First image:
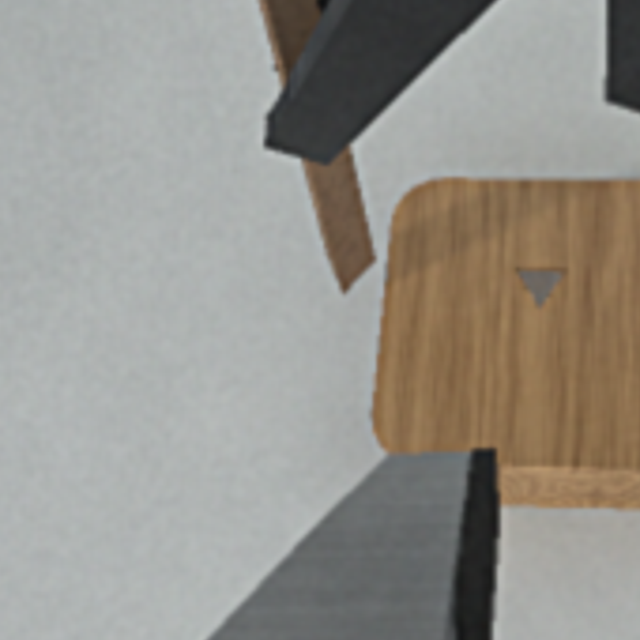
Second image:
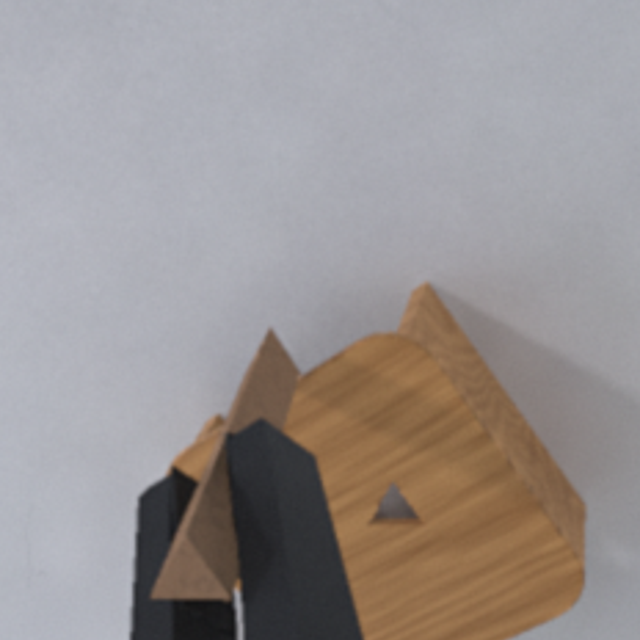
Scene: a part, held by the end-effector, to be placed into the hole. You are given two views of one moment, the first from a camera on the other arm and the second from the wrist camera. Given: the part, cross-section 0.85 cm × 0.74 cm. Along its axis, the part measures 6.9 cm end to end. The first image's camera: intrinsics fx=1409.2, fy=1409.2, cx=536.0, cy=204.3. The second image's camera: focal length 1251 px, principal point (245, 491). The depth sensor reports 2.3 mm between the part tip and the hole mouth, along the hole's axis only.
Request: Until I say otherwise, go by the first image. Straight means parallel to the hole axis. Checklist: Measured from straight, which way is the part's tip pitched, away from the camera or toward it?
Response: The tip is pitched 7° toward the camera.

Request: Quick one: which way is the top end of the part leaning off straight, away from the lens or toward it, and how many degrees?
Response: Away from the lens, 7°

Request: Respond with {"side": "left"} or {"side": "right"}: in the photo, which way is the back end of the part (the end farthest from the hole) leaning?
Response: {"side": "right"}

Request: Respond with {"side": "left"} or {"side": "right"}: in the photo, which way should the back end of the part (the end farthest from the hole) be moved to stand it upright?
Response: {"side": "left"}

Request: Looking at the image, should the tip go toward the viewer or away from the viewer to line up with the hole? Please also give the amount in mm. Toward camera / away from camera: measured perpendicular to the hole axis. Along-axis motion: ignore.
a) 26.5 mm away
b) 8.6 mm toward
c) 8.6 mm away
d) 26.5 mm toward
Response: b

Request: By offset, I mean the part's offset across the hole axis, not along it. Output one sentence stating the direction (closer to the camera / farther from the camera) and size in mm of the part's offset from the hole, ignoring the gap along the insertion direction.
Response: The part is 8.6 mm farther from the camera.

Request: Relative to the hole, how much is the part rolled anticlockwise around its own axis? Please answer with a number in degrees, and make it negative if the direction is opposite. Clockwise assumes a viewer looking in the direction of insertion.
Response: -4

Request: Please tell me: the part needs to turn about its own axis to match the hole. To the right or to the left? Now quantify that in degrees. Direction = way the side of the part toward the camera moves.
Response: Right, 4°

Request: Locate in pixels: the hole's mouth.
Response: (540, 280)

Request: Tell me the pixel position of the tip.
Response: (348, 270)

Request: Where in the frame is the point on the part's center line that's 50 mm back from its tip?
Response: (298, 69)

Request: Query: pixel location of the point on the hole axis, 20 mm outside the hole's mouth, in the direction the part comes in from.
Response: (535, 223)

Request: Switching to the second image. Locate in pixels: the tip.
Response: (272, 357)

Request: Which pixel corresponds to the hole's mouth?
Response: (395, 510)

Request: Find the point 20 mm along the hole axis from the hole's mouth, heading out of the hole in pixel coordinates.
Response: (375, 577)

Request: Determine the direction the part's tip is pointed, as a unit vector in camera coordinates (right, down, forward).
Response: [0.14, -0.42, 0.90]

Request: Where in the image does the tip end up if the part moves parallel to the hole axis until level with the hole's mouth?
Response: (275, 351)

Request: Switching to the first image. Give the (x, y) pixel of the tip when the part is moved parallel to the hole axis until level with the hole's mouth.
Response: (350, 276)

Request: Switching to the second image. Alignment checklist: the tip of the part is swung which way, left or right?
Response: left

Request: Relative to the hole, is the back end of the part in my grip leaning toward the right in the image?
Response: Yes
